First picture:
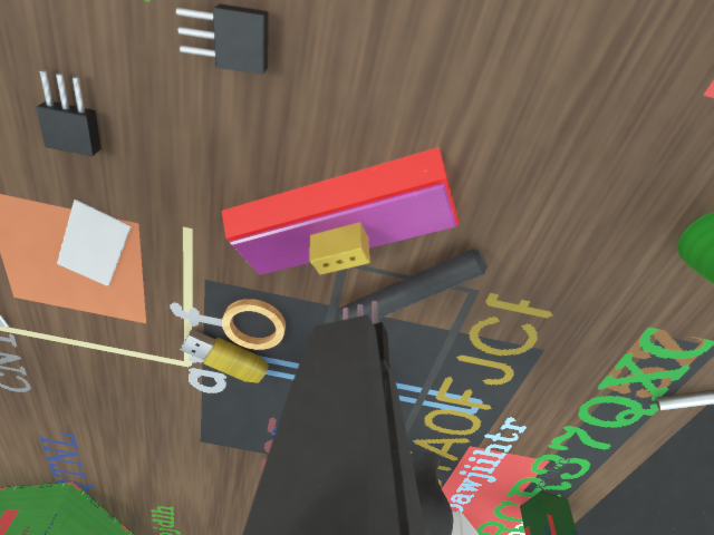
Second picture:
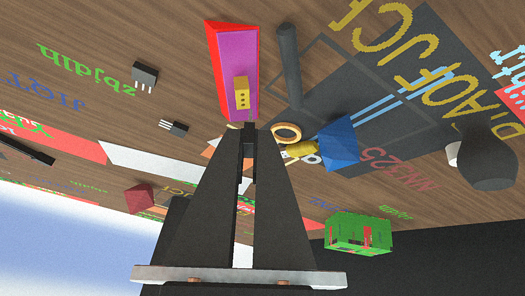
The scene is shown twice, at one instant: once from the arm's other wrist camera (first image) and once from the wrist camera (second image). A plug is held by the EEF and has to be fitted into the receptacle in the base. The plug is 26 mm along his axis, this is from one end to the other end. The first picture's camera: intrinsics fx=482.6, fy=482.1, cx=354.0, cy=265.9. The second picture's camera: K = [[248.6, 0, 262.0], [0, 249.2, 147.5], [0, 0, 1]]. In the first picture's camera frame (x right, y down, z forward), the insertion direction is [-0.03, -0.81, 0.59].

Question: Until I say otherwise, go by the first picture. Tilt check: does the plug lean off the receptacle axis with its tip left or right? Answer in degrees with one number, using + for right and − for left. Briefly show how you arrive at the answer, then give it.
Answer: Tip at (360, 306)
10 mm back along its center line: (360, 329)
If it were straight, that would be at (361, 332)
The difference has a component of 0.9 px left
At about 3.1 px/mm, that's 0.9 / 3.1 = 0.3 mm
Its back end leans asin(0.3 / 10) = 2° that way, so its tip points right
Answer: 2

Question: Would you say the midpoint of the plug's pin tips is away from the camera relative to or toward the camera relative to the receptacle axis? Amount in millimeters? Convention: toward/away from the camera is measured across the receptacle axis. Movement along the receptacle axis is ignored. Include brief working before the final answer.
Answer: The first picture: tip at (360, 306), receptacle at (339, 262)
The second picture: tip at (250, 115), receptacle at (243, 100)
Let g be the gap along the axis, d the offset away from the first picture's camera, and s the offset to the right in the first picture
s ≈ 6.6 mm
In the first picture it looks 14.8 mm out along the axis: 0.8 g + 0.59 d - 0.01 s = 14.8
In the second picture it looks 3.4 mm across the axis (right is positive): 0.93 d + 0.38 s = 3.4
Solving: g = 17.9 mm, d = 1.0 mm
Answer: Away, 1.0 mm

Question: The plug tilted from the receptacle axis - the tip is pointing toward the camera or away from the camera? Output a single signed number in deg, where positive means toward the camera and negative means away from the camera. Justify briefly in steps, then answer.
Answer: If it were straight, the plug would be seen about 59° from end-on
It's seen about 49° from end-on
Its back end leans 59 - 49 = 10° toward the camera, so its tip points away from the camera
Answer: -10
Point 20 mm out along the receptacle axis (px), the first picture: (340, 311)
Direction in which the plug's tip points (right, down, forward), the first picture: [0.00, -0.70, 0.72]
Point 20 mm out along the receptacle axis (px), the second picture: (246, 124)
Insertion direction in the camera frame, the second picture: [-0.15, -0.86, 0.49]
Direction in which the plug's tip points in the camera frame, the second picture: [0.02, -0.85, 0.53]
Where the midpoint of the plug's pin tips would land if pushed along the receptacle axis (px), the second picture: (247, 93)
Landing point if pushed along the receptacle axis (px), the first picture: (358, 263)

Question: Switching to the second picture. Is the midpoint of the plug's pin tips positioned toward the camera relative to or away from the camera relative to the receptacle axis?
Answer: Toward
